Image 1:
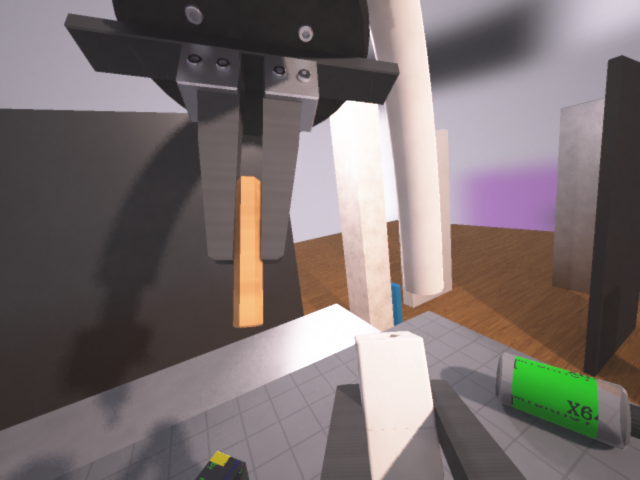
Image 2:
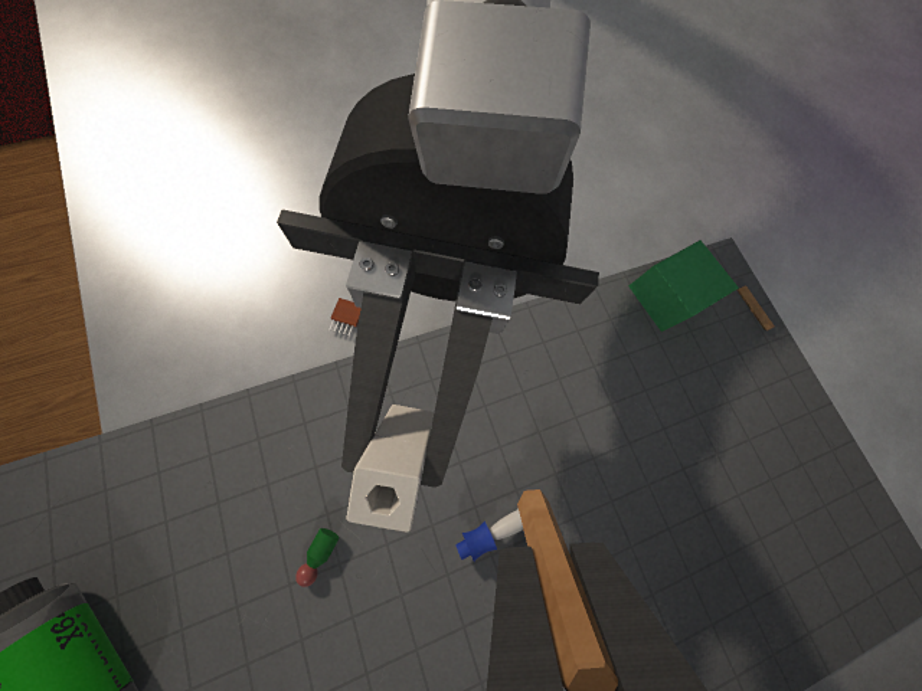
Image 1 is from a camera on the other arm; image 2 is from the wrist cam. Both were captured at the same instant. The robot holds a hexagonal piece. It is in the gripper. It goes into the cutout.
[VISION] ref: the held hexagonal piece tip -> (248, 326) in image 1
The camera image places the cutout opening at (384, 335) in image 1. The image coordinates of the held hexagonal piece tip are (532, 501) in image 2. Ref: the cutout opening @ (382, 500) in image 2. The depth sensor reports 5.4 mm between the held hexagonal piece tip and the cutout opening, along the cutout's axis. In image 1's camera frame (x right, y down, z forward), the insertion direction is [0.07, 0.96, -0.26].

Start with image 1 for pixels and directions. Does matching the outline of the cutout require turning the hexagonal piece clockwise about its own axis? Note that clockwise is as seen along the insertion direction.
Yes
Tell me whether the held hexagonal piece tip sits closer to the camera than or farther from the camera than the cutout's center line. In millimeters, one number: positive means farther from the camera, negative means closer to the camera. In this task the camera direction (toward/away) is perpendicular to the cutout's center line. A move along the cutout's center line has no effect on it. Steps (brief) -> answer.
Image 1: tip at (248, 326), cutout at (384, 335)
Image 2: tip at (532, 501), cutout at (382, 500)
Let g be the gap along the axis, d the offset away from image 1's camera, and s the offset to the right in image 1
s ≈ -35.0 mm
In image 1 it looks 3.6 mm out along the axis: 0.99 g + 0.12 d + 0.03 s = 3.6
In image 2 it looks -9.8 mm out along the axis: 0.55 g + 0.81 d + 0.22 s = -9.8
Solving: g = 5.5 mm, d = -6.3 mm
Final answer: -6.3
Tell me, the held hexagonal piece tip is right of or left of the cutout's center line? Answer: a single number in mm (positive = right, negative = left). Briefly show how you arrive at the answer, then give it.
Tip at (248, 326), cutout at (384, 335)
Gap along the axis ≈ 5.4 mm
Pushed straight in, it lands at (248, 349)
Its miss has a component of 136.8 px left
Scale that way ≈ 3.91 px/mm
Offset = 136.8 / 3.91 = 35.0 mm
Final answer: -35.0
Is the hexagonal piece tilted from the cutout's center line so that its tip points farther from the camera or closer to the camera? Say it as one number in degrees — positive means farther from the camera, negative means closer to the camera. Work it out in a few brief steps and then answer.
Tip at (248, 326)
30 mm back along its center line: (248, 212)
If it were straight, that would be at (248, 212)
The difference has a component of 0.0 px farther from the camera
At about 1.54 px/mm, that's 0.0 / 1.54 = 0.0 mm
Its back end leans asin(0.0 / 30) = 0° that way
Final answer: 0
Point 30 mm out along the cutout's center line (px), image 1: (371, 229)
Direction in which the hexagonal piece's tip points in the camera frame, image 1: [0.07, 0.96, -0.26]
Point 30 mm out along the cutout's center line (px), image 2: (343, 605)
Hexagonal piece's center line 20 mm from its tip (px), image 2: (553, 567)
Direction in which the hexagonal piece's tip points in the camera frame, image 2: [0.00, -0.14, 0.99]
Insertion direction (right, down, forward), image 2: [0.00, -0.14, 0.99]
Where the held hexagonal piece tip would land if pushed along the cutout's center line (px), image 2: (528, 488)
